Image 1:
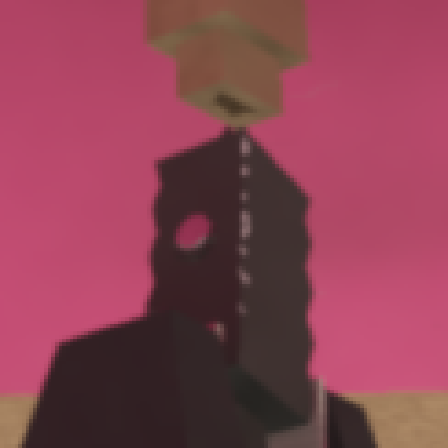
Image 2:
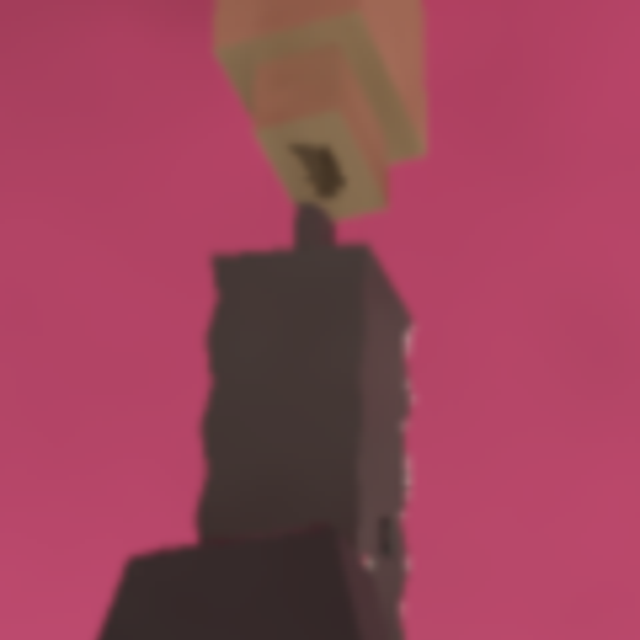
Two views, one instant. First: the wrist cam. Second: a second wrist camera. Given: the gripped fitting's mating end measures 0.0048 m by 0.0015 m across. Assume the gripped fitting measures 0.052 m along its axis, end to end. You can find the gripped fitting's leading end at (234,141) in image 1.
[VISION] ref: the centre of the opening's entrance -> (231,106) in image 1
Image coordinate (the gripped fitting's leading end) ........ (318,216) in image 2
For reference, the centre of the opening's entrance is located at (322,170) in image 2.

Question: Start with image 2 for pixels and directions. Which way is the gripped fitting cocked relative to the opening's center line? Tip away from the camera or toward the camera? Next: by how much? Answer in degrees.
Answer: toward, 16.1°
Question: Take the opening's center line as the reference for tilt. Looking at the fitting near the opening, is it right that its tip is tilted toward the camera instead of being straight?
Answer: Yes
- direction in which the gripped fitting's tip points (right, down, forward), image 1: [0.05, -0.78, 0.62]
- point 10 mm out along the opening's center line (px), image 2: (320,300)
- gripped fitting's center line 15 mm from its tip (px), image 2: (308,458)
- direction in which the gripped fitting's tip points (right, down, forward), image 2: [0.05, -0.93, 0.36]
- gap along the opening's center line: 3.6 mm
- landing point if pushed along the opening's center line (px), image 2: (318,171)
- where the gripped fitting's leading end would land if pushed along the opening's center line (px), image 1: (233,105)
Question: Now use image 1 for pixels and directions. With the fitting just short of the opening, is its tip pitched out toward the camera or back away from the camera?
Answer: Back away from the camera
